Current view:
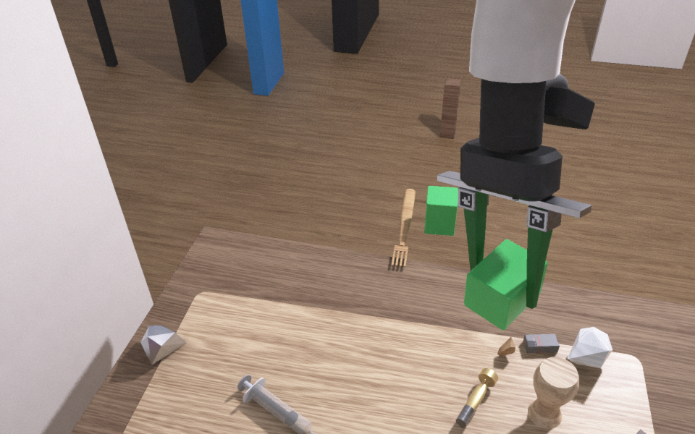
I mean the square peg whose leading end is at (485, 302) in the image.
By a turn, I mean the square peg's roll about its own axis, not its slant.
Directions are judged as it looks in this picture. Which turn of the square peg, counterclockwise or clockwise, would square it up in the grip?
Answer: counterclockwise

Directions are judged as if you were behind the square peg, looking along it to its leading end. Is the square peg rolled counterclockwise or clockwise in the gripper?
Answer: counterclockwise

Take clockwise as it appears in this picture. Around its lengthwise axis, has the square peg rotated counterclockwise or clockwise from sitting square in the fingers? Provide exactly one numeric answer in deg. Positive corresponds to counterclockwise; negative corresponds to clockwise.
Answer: -15
